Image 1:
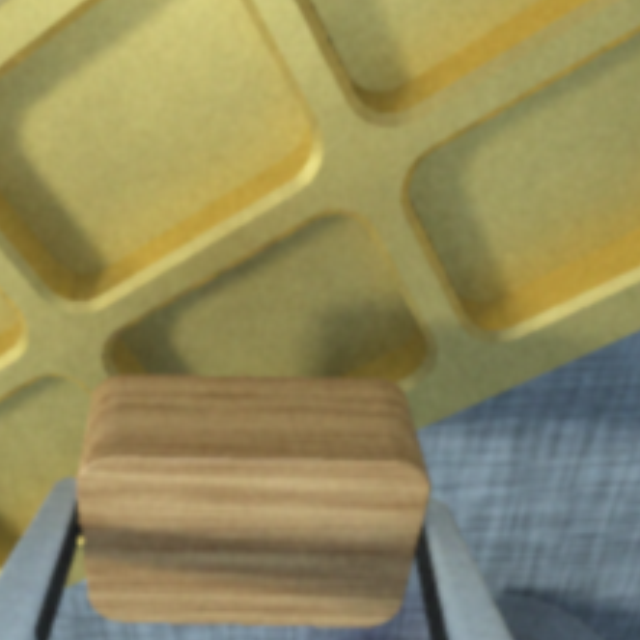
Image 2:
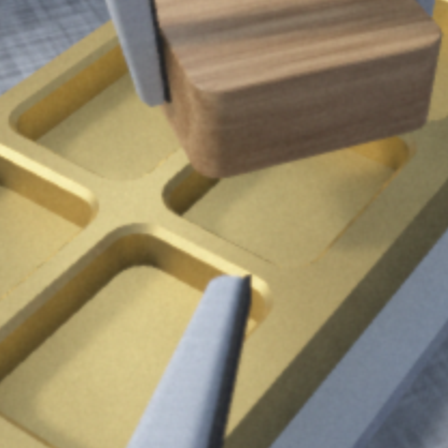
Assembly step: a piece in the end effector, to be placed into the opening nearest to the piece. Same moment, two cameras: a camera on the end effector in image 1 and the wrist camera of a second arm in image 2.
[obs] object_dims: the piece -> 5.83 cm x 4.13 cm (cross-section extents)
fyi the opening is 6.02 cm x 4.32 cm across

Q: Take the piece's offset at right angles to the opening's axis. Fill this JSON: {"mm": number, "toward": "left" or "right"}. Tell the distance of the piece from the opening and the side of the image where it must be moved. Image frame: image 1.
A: {"mm": 6.0, "toward": "right"}
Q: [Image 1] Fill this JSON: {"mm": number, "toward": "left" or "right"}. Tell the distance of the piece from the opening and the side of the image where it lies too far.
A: {"mm": 6.0, "toward": "left"}
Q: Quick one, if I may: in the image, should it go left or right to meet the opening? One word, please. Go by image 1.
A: right
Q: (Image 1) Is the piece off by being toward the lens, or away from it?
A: Away from the lens, 5.5 mm.
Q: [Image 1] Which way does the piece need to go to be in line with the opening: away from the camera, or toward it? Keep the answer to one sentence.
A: It needs to go toward the camera.
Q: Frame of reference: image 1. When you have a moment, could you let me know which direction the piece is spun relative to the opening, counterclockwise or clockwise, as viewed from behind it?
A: Clockwise
